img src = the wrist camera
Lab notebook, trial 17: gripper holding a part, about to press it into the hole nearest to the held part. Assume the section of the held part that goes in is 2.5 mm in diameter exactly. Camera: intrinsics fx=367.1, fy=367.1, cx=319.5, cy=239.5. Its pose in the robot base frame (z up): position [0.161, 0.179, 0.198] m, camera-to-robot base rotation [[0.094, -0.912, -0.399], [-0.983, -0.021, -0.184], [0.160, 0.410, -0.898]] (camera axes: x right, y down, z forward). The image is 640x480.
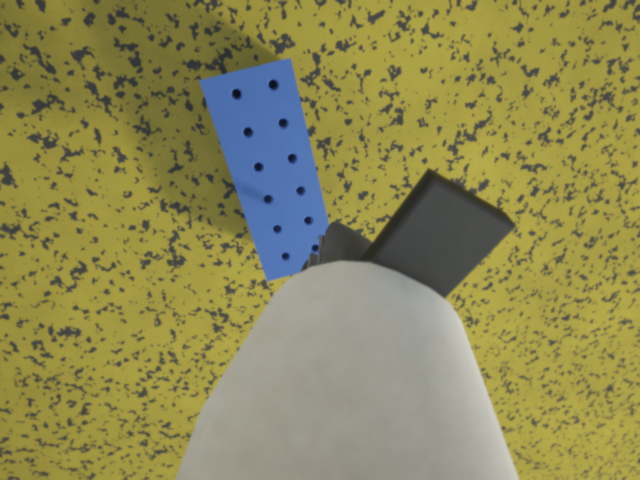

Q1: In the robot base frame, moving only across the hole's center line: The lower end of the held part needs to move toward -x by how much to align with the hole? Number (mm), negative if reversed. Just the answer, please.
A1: -1.4
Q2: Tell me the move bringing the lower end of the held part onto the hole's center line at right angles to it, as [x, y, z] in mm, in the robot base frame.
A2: [1.4, 3.6, 0.0]
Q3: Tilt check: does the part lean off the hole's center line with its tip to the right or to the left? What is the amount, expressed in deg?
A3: Unclear from this view: probably between 8° left and 27° right. I'd look again from closer, or from another side.
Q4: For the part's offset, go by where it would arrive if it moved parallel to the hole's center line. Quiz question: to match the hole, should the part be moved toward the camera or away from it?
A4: Toward it
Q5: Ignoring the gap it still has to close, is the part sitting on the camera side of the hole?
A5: No
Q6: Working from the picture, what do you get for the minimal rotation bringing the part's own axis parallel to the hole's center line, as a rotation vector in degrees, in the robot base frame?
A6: [5, -2, 0]
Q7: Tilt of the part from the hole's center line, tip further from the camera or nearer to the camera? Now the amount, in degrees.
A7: Hard to tell from this view: somewhere between 5° nearer and 33° further. A closer look or another angle would help.
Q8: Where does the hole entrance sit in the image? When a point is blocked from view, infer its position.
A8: (308, 220)
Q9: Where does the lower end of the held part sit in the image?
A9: (319, 234)
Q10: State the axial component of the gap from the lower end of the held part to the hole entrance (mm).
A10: 13.3
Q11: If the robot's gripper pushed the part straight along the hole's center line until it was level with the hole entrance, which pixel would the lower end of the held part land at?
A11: (315, 223)
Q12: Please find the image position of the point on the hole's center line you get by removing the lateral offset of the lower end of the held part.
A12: (312, 231)
